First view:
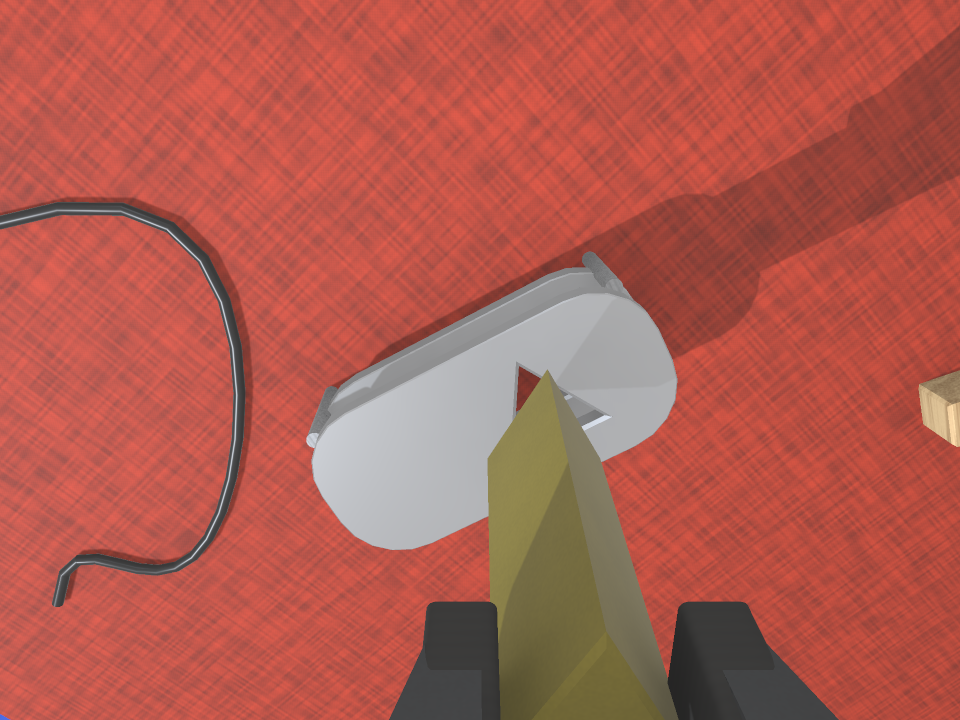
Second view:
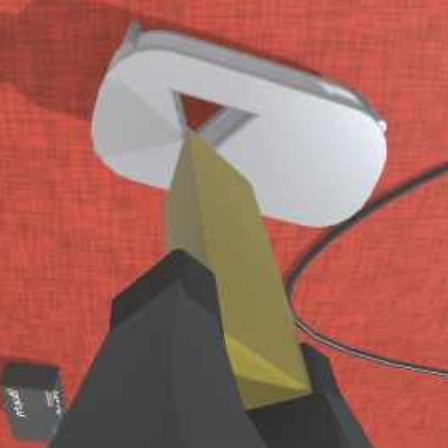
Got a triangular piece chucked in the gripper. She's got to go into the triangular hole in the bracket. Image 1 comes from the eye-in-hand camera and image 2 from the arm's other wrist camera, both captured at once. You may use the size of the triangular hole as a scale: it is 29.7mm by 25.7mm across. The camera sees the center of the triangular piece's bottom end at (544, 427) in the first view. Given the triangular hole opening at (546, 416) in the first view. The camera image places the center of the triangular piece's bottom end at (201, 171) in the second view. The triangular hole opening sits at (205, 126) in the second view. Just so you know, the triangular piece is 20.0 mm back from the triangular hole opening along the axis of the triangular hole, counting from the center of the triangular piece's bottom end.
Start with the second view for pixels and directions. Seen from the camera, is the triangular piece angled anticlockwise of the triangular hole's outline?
No

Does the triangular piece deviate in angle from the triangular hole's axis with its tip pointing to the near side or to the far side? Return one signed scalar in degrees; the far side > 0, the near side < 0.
-1

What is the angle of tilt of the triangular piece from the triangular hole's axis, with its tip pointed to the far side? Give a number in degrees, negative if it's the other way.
-1

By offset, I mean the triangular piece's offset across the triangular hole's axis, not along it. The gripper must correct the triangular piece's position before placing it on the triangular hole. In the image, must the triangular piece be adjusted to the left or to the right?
To the right

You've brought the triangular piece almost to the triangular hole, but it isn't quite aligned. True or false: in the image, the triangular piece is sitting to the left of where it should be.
True

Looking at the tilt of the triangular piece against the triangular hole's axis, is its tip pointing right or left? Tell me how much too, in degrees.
3° left

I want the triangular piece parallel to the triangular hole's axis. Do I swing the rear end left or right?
left

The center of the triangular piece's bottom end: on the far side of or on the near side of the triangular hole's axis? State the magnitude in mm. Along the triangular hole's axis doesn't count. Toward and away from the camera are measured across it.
6.8 mm to the far side
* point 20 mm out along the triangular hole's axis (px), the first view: (557, 450)
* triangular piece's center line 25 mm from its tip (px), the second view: (208, 214)
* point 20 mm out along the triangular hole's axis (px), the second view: (208, 151)
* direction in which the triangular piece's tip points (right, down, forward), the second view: [0.00, -0.39, 0.92]
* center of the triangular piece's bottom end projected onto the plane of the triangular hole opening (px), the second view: (199, 144)
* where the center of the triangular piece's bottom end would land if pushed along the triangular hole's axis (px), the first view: (534, 395)

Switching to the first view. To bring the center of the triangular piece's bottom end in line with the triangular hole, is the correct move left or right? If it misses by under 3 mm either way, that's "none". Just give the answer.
none

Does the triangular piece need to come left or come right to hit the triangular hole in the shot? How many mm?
Right, 1.3 mm
